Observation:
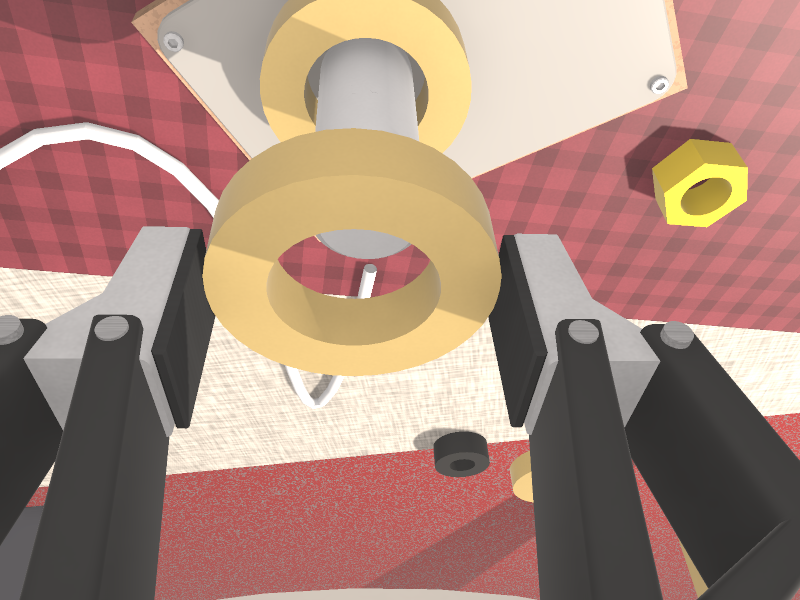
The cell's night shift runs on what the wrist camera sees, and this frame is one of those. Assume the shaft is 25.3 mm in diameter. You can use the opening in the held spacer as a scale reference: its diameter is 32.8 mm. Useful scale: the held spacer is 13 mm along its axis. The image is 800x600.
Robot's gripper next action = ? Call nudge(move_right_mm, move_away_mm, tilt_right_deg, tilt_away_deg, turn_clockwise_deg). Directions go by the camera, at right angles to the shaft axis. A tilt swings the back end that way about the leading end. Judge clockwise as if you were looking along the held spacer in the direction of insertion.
nudge(2.7, 0.8, 0, 0, 0)
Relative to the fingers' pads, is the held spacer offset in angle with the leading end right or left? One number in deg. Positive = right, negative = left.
0
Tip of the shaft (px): (367, 223)
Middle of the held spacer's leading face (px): (354, 245)
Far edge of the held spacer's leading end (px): (355, 330)
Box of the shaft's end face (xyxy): [317, 184, 417, 258]
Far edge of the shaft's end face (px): (367, 259)
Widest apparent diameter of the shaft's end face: 100 px
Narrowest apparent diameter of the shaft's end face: 75 px
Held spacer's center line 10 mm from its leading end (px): (354, 281)
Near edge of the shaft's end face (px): (368, 183)
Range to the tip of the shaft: 13.3 cm
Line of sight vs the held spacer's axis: 44°
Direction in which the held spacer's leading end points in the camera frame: [-0.05, -0.75, 0.65]
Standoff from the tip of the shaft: 7.5 mm
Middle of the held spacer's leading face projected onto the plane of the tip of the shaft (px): (354, 220)
